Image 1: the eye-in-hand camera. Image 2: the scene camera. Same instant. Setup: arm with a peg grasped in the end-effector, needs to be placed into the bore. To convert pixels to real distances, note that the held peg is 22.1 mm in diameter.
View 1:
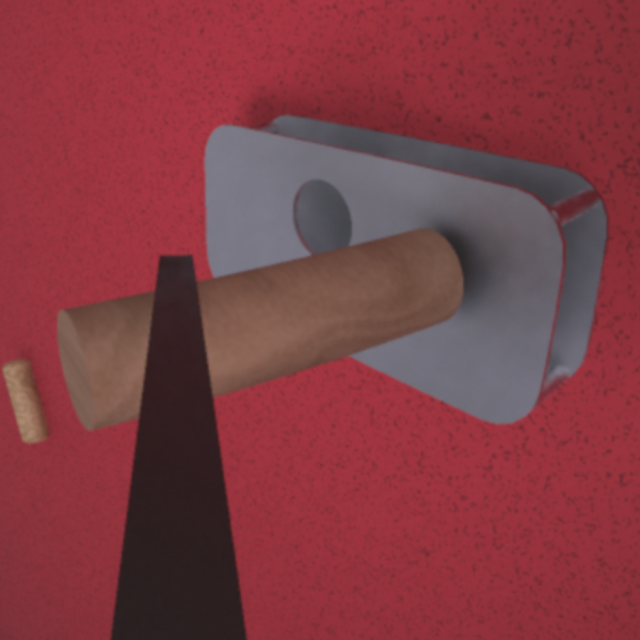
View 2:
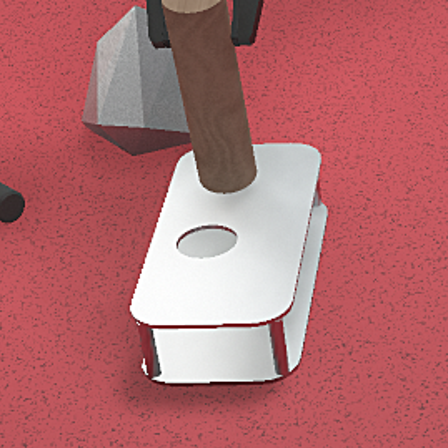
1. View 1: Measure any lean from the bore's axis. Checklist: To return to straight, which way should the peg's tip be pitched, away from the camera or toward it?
The tip should be pitched 9° away from the camera.
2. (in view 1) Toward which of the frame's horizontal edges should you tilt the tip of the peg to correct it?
Toward the top edge
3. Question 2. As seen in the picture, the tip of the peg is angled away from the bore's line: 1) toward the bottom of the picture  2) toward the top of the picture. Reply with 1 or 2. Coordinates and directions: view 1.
1
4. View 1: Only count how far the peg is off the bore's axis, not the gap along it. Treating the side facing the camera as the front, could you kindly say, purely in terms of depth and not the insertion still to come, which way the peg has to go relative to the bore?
Toward the back
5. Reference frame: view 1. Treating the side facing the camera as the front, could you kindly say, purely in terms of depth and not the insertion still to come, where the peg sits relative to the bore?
In front of it
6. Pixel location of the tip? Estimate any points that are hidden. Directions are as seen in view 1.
(428, 276)
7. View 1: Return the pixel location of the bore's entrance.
(321, 220)
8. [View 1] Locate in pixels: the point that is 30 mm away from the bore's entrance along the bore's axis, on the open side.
(233, 246)
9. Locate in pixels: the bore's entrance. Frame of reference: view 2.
(206, 241)
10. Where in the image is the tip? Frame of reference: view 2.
(227, 174)
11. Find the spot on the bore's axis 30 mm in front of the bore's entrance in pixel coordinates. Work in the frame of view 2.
(194, 169)
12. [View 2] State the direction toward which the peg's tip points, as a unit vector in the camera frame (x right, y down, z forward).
[0.07, 0.66, 0.75]
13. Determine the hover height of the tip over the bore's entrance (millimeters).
4.7 mm
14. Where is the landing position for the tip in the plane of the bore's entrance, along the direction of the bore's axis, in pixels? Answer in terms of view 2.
(229, 184)
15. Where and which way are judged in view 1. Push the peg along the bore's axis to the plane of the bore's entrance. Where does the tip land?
(440, 270)
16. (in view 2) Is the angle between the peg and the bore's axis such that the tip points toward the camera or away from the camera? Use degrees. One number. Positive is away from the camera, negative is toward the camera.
10
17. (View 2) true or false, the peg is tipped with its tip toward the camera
false
